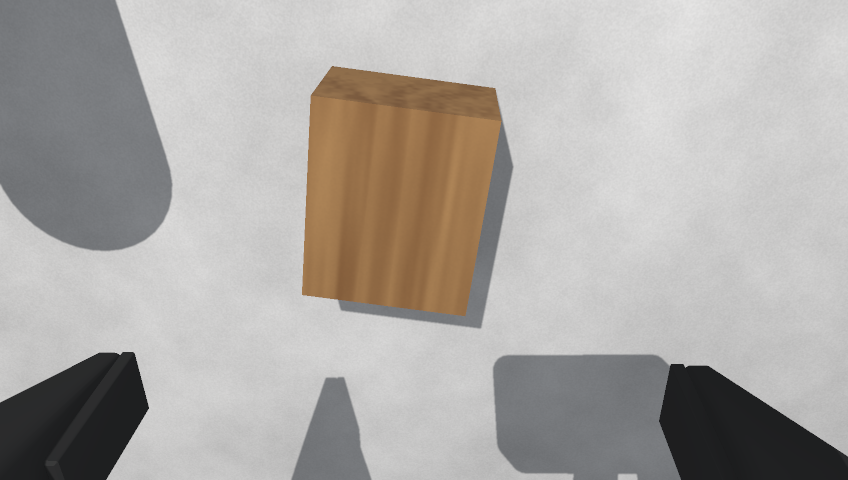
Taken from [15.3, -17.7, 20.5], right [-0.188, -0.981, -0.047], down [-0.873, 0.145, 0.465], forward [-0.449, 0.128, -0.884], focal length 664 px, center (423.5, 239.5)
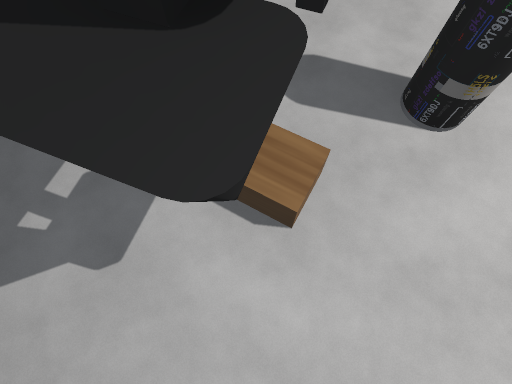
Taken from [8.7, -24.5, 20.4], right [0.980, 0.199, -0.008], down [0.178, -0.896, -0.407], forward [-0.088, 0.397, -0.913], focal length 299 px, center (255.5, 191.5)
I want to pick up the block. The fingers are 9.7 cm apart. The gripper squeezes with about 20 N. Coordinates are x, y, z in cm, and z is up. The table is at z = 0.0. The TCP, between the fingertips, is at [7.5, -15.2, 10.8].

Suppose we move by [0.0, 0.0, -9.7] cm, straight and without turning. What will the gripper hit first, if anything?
Nothing

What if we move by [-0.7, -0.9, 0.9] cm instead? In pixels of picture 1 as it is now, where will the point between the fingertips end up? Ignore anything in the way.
[450, 444]

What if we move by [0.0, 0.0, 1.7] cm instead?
[390, 455]

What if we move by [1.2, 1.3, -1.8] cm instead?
[331, 287]
